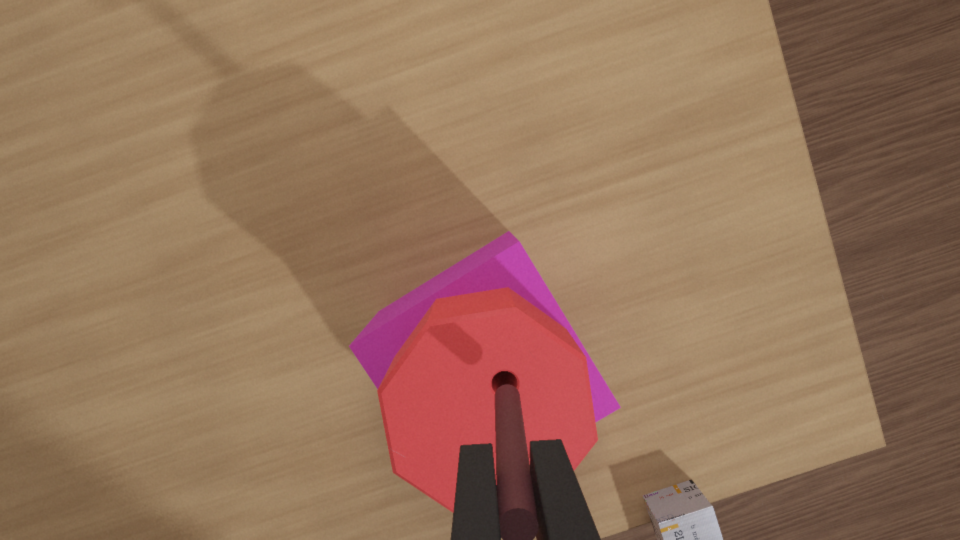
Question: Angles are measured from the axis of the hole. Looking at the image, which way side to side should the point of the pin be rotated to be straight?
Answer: Left
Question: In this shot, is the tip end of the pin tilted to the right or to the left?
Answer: It's tilted to the right.
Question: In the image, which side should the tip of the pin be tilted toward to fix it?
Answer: Left
